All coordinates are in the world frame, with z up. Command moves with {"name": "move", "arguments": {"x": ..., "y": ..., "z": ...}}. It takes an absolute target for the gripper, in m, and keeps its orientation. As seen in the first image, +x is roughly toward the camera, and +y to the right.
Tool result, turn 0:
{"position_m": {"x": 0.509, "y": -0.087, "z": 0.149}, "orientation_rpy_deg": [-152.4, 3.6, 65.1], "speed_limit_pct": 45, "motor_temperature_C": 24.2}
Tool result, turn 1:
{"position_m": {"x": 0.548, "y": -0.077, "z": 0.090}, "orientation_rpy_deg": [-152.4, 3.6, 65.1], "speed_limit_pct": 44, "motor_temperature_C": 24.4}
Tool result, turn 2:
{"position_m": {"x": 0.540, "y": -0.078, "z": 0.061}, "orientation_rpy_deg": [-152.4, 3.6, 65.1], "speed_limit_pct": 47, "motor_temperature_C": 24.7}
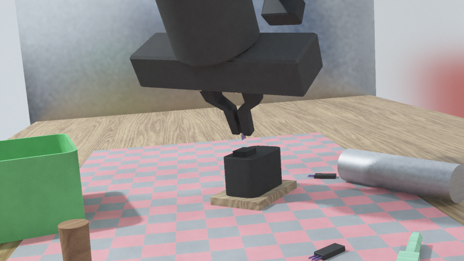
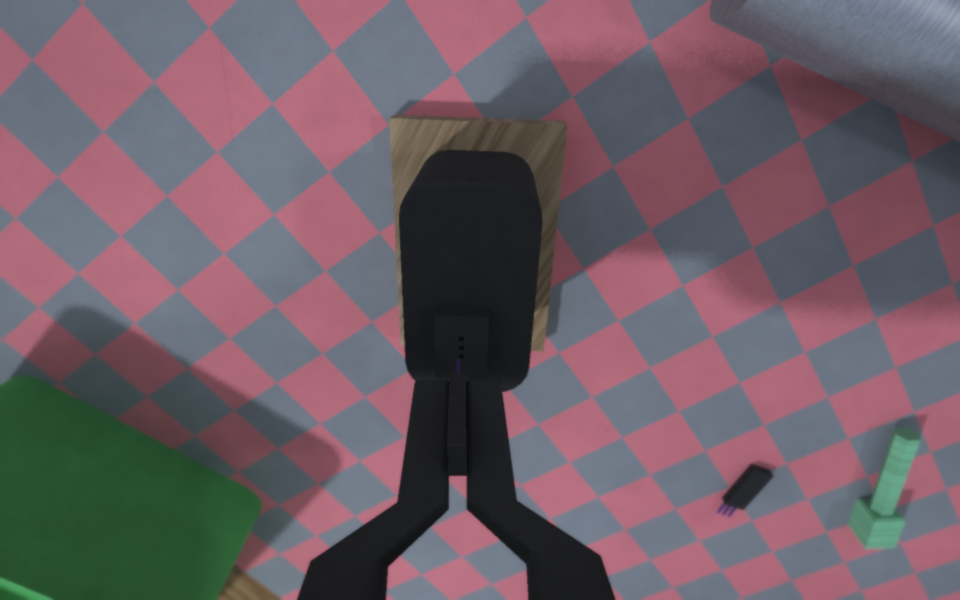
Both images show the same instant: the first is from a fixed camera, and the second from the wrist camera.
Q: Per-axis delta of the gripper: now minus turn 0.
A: {"x": 0.031, "y": 0.009, "z": -0.088}
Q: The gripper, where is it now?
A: {"x": 0.540, "y": -0.078, "z": 0.061}
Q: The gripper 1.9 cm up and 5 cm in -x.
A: {"name": "move", "arguments": {"x": 0.490, "y": -0.078, "z": 0.080}}
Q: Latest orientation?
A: [-152.4, 3.6, 65.1]
